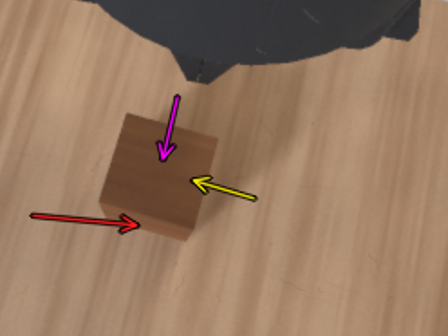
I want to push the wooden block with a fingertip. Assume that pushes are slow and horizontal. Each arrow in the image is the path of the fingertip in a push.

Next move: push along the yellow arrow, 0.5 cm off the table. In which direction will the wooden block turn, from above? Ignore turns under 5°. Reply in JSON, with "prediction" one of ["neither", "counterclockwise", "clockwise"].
{"prediction": "counterclockwise"}
